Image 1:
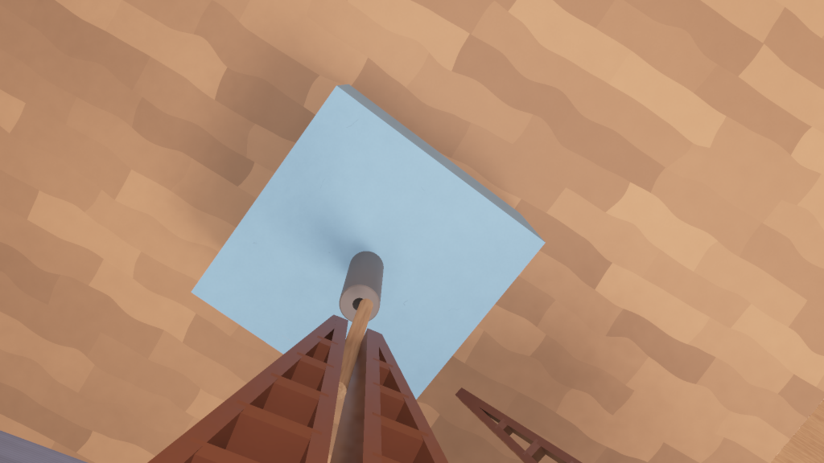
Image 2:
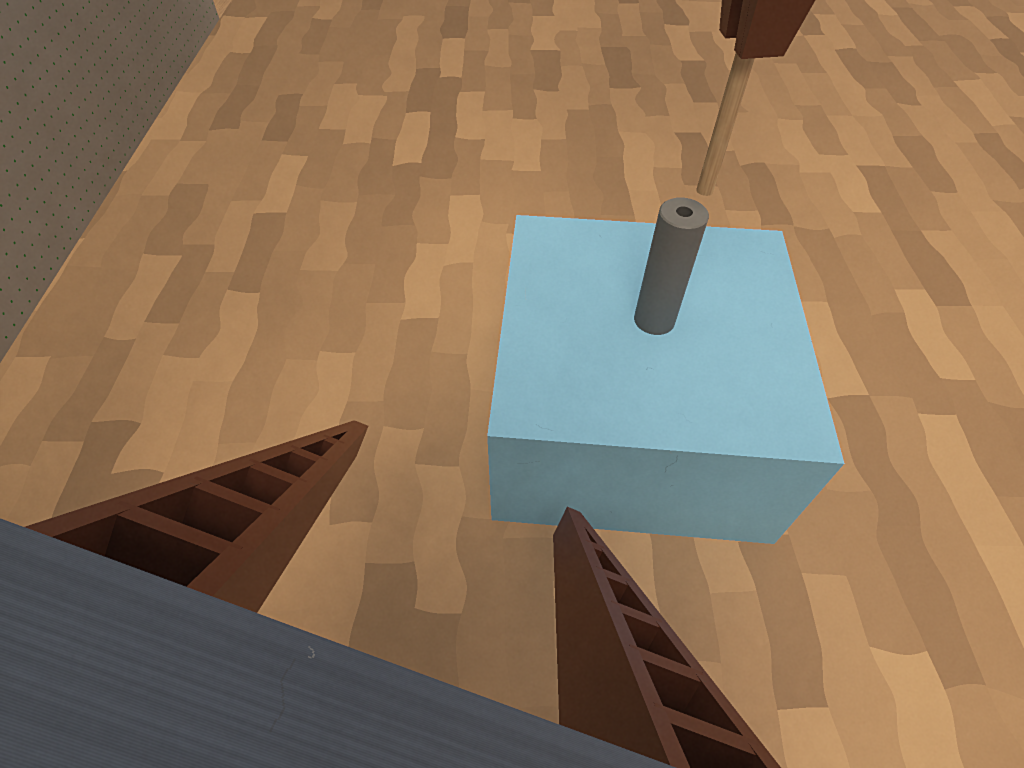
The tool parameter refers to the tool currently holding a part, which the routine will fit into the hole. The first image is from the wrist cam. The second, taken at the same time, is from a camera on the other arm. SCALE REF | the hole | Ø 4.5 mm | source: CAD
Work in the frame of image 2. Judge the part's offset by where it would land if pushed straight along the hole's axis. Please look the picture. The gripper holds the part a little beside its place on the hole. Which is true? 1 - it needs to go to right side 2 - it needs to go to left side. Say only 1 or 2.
2
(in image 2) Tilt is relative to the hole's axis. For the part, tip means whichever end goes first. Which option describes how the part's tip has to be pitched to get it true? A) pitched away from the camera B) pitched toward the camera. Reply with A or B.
A
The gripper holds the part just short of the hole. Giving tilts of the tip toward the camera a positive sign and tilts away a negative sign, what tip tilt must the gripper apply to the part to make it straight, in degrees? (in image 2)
-4.1°
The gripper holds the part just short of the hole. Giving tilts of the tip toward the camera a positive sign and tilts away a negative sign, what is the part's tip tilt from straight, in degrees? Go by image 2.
+4.1°
